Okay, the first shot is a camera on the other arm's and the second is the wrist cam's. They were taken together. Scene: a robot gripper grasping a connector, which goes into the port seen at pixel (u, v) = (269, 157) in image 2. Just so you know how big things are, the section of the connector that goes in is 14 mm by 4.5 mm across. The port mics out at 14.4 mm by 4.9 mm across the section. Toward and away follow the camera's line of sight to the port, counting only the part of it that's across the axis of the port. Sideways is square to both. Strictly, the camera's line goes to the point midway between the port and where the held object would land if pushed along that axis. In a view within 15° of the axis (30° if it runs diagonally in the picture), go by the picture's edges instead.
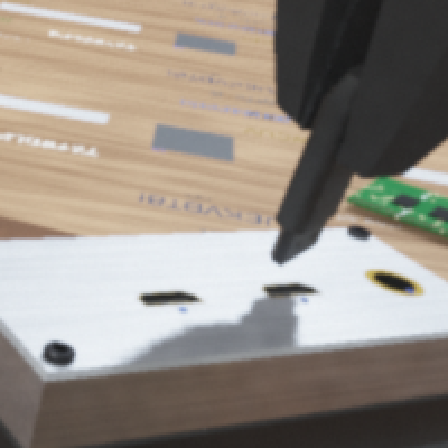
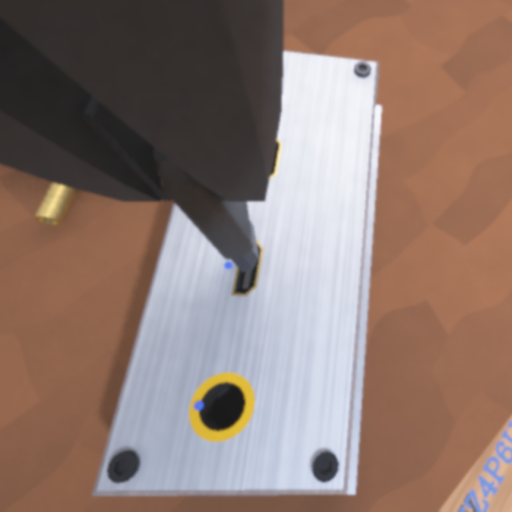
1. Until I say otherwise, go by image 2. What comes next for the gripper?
Swing the connector's rear end 7.7 deg right and 11.7 deg closer to the camera, pivoting on its tip. Twist it 19.5 deg clockwise, as seen from its rear end. Move the connector 12.2 mm right and 27.9 mm farther from the camera. Then guide it straight in.
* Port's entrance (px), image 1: [168, 298]
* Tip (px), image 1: [290, 251]
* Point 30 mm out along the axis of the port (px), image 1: [208, 162]
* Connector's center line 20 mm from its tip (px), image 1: [323, 174]
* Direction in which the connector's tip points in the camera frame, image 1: [-0.15, 0.71, 0.69]
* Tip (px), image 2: [248, 245]
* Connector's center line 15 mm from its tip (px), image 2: [226, 216]
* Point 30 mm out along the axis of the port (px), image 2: [255, 100]
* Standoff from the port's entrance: 9.4 mm
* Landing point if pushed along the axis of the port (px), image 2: [253, 256]
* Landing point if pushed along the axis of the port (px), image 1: [277, 289]
